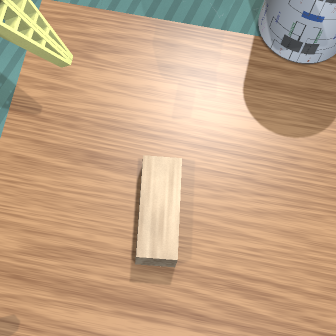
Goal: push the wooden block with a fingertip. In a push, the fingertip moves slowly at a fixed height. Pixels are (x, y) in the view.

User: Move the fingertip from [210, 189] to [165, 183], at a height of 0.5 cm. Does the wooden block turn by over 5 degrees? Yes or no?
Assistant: Yes
